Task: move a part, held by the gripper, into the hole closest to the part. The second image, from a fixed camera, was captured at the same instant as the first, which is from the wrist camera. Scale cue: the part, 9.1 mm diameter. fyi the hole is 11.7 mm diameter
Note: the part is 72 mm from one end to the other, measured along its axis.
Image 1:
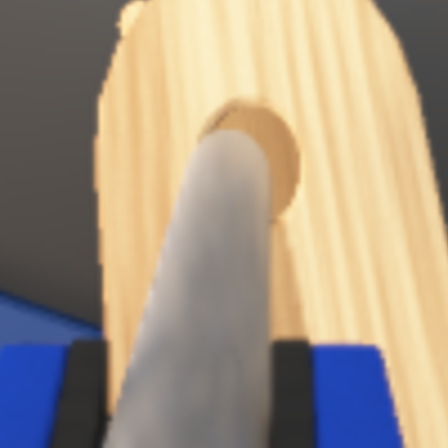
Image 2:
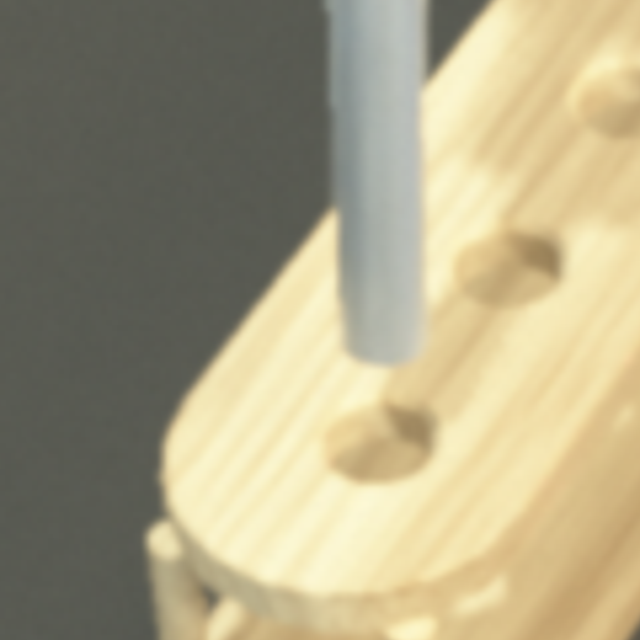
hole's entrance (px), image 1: (249,165)
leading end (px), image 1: (227,181)
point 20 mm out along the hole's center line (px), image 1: (234,177)
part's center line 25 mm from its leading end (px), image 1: (216,257)
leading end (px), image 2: (383,340)
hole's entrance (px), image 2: (378,438)
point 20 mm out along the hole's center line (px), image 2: (366,298)
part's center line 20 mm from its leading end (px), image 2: (379,176)
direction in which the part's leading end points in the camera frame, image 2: [0.04, 0.81, 0.58]
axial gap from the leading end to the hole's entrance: 14 mm
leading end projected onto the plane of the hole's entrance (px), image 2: (391,439)
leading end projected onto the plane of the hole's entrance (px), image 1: (239,173)
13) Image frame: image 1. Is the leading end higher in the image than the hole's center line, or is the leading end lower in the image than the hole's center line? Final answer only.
lower
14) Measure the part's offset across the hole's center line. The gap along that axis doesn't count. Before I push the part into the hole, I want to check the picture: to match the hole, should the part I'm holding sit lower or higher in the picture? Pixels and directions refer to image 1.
higher
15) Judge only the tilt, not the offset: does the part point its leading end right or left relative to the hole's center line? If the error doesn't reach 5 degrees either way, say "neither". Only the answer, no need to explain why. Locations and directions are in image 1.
neither
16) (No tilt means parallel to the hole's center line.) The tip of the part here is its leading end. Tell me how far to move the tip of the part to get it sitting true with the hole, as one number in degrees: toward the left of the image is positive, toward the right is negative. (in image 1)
-3.6°
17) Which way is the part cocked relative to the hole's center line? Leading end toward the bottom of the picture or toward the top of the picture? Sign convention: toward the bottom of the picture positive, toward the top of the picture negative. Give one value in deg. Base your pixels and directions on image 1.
-8.4
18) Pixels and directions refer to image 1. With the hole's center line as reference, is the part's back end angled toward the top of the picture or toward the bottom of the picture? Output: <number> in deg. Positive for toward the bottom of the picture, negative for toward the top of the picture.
8.4
